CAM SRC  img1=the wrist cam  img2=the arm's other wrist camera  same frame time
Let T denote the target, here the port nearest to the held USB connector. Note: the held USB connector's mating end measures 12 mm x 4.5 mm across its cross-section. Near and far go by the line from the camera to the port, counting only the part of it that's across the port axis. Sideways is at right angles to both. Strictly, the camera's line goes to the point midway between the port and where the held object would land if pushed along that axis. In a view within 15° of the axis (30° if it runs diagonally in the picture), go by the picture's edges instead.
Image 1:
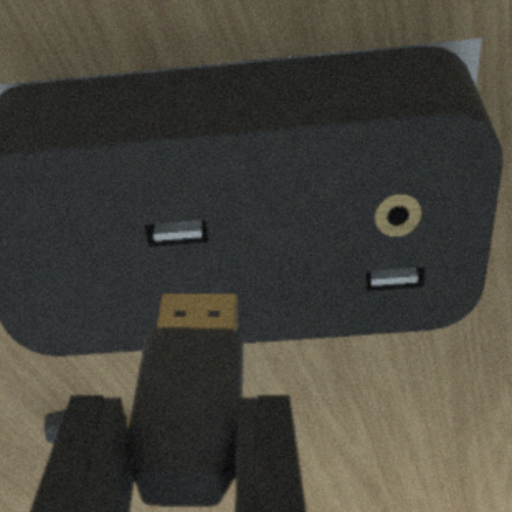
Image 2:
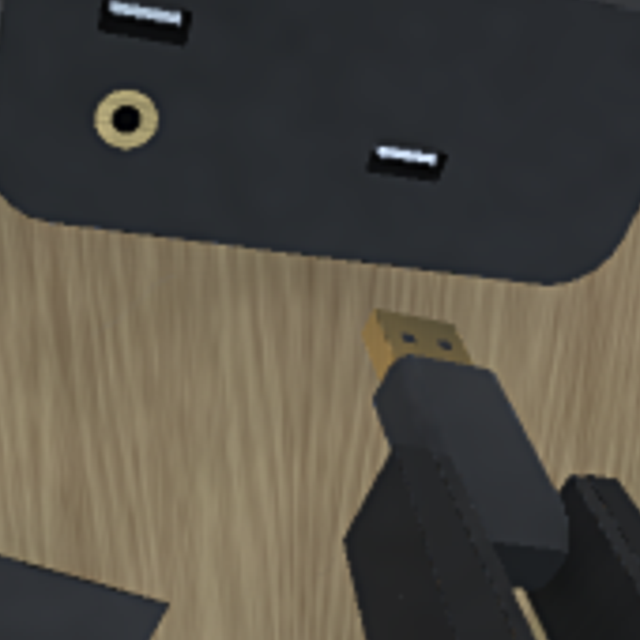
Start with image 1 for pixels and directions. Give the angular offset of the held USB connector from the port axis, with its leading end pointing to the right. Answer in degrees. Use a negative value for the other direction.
0
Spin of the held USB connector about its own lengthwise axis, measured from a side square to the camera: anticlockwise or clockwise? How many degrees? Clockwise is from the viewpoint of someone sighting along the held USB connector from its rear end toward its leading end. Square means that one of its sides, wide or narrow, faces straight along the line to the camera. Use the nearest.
9° anticlockwise
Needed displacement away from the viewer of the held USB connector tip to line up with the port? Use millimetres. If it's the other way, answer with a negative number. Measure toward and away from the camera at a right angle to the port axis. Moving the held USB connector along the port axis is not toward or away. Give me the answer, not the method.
9.2
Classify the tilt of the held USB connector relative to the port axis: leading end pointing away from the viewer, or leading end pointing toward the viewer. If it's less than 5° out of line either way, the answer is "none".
none
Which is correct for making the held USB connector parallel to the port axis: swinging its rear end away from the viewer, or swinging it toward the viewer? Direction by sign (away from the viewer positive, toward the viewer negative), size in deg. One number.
1
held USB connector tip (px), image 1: (200, 305)
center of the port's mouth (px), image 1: (176, 233)
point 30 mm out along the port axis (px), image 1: (163, 325)
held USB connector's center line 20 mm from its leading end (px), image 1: (191, 384)
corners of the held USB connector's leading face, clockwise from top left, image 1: (162, 293), (236, 293), (237, 316), (164, 316)
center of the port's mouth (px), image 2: (406, 162)
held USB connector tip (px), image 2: (406, 328)
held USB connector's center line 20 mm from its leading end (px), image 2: (453, 431)
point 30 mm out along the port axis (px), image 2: (469, 267)
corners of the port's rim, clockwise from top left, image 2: (374, 142), (449, 154), (437, 182), (364, 171)
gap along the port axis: 35.1 mm
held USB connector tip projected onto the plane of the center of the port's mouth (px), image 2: (344, 197)
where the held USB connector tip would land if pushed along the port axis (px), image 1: (210, 196)
